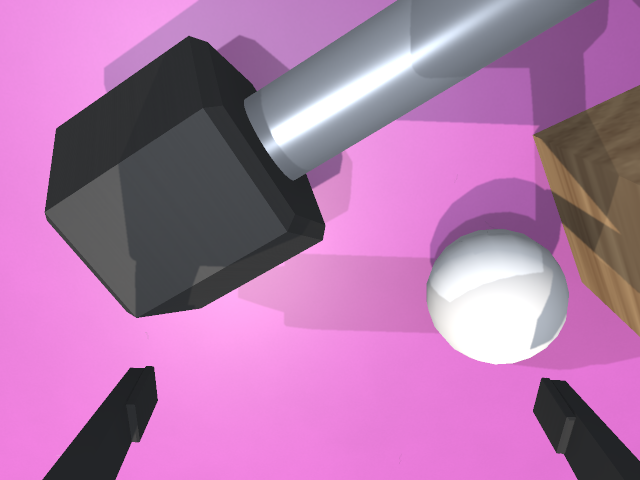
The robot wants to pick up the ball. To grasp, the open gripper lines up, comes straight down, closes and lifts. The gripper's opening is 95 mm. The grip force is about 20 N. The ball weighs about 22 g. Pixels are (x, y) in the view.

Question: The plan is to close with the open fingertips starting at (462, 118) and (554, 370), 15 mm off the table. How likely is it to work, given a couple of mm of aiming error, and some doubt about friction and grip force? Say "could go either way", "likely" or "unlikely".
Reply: likely
